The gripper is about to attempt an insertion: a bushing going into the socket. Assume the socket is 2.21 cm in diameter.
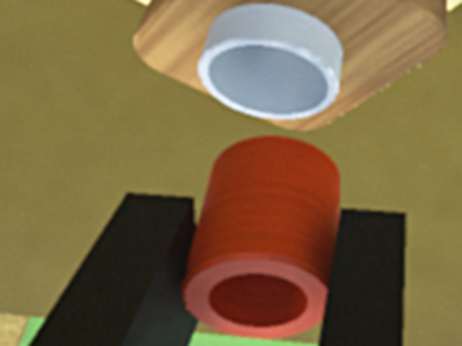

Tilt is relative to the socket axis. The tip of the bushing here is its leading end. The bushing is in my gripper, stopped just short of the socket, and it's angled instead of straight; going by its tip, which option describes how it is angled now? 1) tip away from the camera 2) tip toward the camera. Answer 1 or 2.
1

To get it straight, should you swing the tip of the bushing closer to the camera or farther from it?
closer

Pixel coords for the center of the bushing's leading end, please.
(276, 181)

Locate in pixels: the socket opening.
(268, 82)

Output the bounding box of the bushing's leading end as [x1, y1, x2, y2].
[211, 135, 340, 221]

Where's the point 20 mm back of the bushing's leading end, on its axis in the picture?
(260, 288)

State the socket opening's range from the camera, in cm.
12.3 cm

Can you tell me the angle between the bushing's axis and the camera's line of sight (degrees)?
49°

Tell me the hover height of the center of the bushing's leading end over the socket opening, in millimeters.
20 mm

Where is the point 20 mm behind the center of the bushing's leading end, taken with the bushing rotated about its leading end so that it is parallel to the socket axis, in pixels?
(253, 303)

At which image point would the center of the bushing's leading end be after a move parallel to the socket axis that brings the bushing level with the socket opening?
(294, 84)
